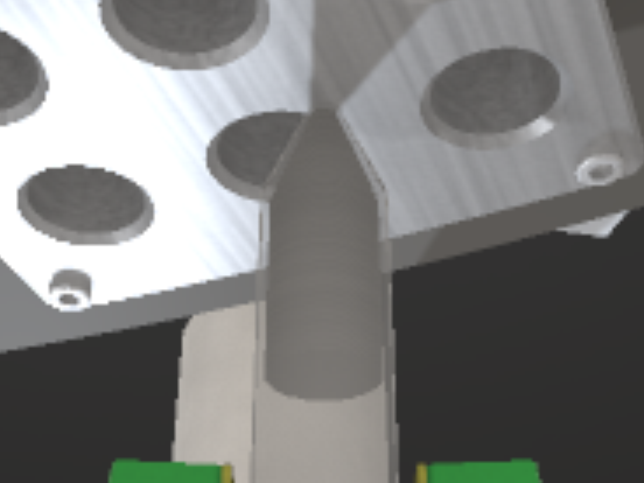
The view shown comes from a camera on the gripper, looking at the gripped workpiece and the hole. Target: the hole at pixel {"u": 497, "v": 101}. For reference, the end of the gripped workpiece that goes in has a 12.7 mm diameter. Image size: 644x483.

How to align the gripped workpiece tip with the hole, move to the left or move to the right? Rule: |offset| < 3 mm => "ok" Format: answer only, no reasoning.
Right
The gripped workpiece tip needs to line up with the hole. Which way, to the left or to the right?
Right
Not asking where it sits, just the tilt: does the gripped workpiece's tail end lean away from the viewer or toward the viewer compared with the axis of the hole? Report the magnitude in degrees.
Away, 1.0 deg
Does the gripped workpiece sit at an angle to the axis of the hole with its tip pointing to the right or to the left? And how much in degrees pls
Right, 2.3 deg
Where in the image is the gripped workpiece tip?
(324, 110)
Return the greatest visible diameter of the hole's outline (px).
133 px
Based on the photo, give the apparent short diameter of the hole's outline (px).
85 px
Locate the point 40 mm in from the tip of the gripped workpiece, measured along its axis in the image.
(324, 463)
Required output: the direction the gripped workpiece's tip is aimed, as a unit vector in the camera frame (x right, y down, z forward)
[0.00, -0.70, 0.72]
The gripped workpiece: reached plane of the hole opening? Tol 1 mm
Yes
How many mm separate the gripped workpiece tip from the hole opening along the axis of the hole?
0.2 mm
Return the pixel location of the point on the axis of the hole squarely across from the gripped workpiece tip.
(497, 102)
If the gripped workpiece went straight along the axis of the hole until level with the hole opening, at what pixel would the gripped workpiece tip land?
(323, 108)
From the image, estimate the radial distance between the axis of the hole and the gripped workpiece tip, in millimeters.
18.6 mm
